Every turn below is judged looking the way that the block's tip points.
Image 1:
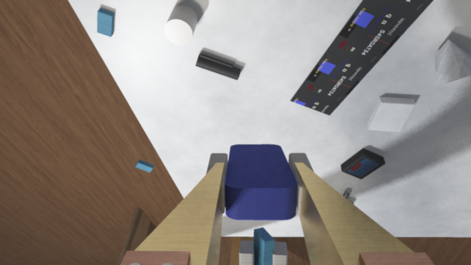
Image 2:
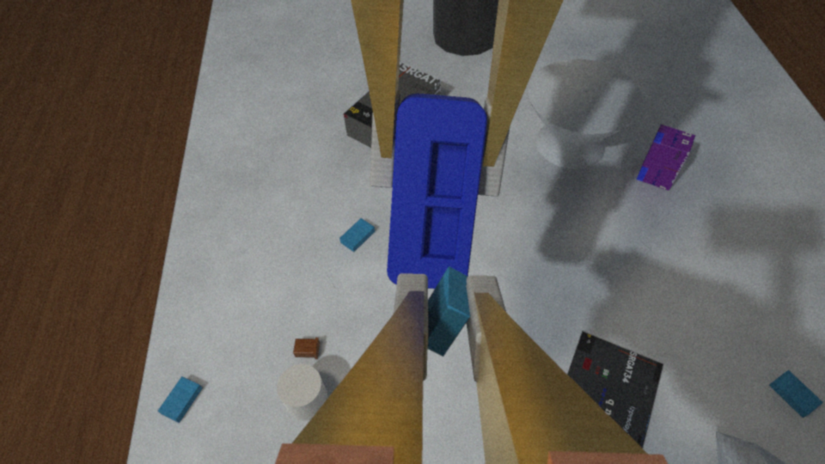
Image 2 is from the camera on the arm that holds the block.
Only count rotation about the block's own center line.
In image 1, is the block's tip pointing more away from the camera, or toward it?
Toward
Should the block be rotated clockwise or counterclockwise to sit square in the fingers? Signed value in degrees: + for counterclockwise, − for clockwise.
27.6
